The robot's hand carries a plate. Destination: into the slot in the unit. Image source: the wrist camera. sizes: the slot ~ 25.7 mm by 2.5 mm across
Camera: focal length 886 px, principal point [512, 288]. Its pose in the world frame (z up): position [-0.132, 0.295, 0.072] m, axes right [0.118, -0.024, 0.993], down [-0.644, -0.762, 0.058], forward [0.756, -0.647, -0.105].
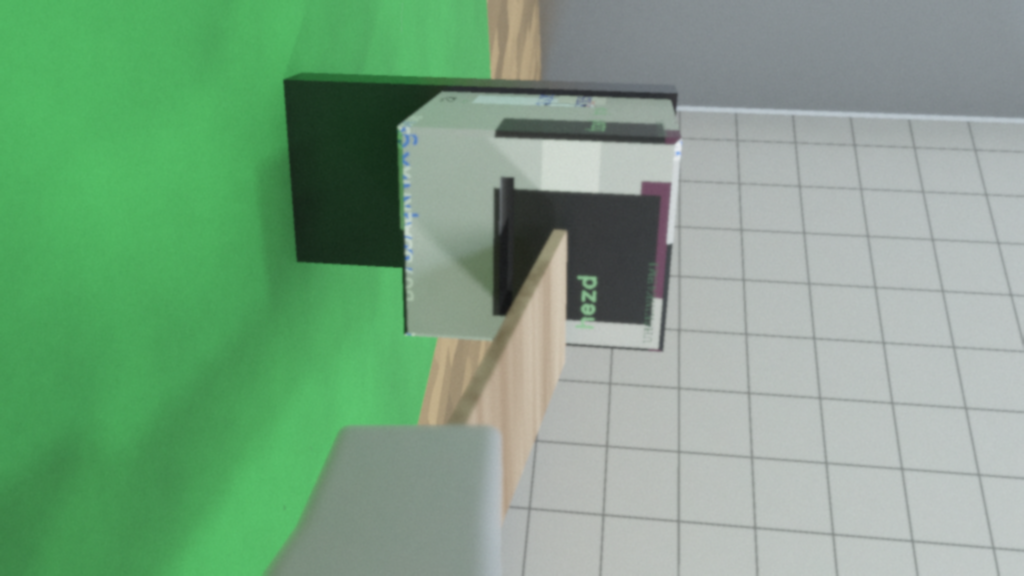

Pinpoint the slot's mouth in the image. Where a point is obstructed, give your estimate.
[506, 248]
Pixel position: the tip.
[560, 297]
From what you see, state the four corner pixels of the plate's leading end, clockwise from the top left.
[554, 229], [566, 230], [565, 361], [553, 360]
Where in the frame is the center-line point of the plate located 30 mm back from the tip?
[518, 387]
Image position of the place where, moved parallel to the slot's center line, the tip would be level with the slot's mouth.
[561, 291]
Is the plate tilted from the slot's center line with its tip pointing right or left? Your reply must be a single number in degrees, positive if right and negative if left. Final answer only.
+6
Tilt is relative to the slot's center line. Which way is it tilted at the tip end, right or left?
right
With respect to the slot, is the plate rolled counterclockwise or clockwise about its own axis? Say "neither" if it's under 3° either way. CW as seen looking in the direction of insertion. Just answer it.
neither
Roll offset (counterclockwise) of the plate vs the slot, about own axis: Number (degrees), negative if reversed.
+1
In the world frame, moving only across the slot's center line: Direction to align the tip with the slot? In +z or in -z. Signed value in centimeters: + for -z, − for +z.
+0.99
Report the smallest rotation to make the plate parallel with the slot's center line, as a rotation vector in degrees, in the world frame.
[2, 7, -5]
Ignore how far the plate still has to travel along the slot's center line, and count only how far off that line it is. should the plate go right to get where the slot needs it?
no
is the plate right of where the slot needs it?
yes
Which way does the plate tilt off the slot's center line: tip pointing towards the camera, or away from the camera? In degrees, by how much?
towards, 7°
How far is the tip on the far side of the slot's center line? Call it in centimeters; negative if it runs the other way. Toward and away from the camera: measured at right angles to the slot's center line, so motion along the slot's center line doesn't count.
+0.49
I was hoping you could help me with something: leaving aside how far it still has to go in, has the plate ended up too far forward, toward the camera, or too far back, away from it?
back
